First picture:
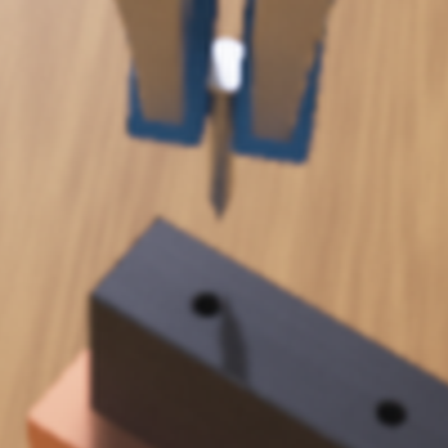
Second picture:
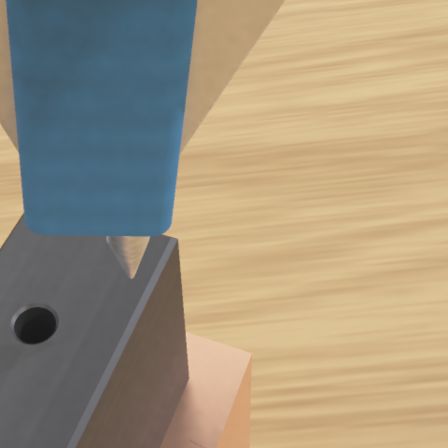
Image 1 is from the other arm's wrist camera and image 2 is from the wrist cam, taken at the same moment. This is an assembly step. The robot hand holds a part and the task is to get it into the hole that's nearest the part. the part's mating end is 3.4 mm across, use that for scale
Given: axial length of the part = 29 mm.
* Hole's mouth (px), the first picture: [206, 304]
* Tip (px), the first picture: [219, 219]
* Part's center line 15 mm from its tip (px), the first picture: [222, 142]
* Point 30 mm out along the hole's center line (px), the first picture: [215, 158]
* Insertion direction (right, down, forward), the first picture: [-0.04, 0.68, 0.73]
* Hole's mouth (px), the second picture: [34, 323]
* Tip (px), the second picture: [131, 276]
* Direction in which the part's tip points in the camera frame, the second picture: [0.07, 0.70, 0.71]
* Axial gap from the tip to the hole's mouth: 6 mm
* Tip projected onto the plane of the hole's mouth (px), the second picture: [137, 316]
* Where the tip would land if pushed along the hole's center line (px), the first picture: [217, 247]
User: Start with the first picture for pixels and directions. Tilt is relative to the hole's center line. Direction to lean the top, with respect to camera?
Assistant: Toward the camera.
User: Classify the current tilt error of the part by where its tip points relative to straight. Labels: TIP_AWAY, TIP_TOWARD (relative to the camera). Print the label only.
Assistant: TIP_TOWARD
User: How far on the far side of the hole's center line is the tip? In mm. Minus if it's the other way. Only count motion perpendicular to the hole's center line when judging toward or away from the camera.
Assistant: 9
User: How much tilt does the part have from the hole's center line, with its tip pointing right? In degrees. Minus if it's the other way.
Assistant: 0.9
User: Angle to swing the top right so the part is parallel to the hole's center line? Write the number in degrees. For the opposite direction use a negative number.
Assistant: 0.9
